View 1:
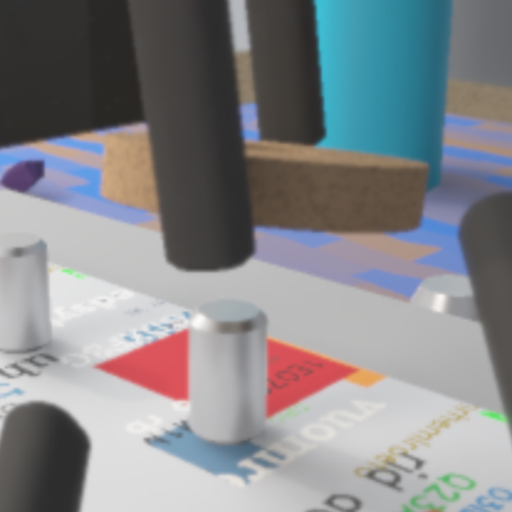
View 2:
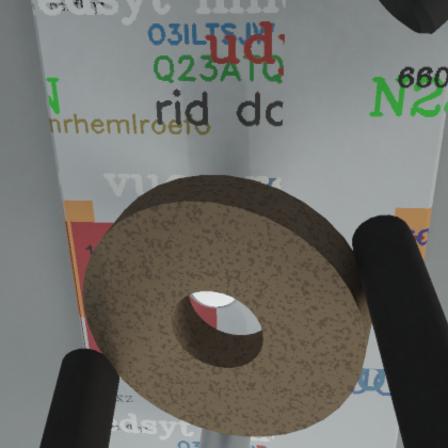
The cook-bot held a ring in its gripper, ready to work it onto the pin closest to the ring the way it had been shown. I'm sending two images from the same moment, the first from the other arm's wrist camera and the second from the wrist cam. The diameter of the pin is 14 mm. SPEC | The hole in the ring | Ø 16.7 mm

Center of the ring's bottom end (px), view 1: [259, 208]
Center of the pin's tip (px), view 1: [228, 310]
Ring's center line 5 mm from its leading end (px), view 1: [263, 177]
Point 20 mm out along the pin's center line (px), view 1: [228, 201]
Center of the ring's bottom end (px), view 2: [231, 299]
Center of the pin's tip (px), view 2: [214, 286]
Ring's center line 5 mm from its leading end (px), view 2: [223, 315]
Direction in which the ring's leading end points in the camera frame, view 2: [0.31, -0.55, 0.77]
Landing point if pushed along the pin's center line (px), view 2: [240, 240]
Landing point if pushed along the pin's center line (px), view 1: [257, 337]
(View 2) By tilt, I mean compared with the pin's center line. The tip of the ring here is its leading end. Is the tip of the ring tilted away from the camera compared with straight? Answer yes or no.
no
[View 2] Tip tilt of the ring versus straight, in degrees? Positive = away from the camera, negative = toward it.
-4°
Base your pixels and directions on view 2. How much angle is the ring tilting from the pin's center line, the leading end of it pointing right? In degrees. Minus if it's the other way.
10
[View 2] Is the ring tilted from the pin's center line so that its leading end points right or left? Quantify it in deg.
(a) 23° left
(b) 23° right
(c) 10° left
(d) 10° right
d
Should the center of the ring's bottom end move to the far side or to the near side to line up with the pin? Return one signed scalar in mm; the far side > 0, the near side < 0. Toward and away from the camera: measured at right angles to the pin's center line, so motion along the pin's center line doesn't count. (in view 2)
12.5
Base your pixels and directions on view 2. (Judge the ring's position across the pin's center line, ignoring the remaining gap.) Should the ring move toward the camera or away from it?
away
